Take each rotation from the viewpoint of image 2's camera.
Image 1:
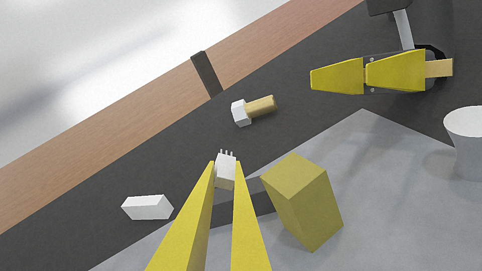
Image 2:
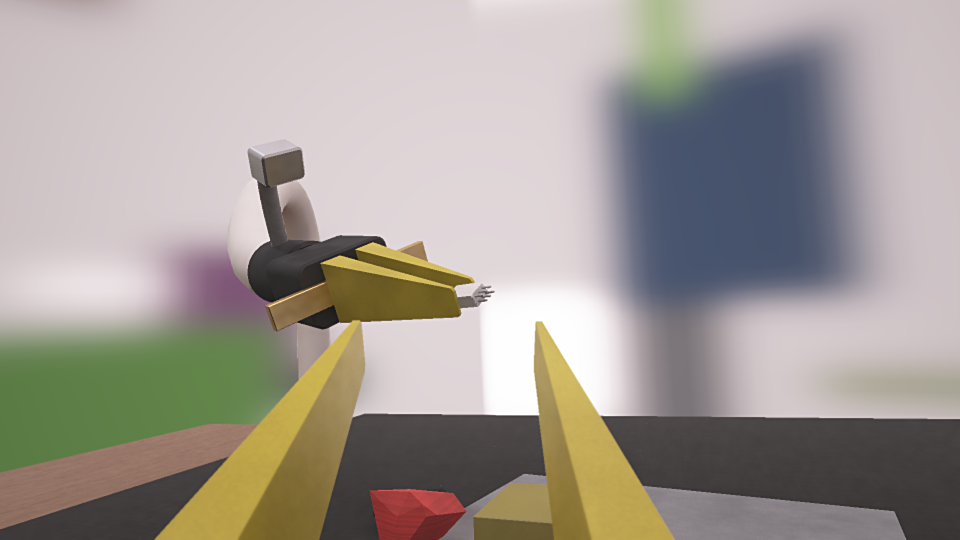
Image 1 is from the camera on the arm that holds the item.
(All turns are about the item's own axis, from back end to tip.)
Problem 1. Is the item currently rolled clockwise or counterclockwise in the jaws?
Counterclockwise
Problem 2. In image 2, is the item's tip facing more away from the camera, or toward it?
Toward
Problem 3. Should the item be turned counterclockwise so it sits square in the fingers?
No
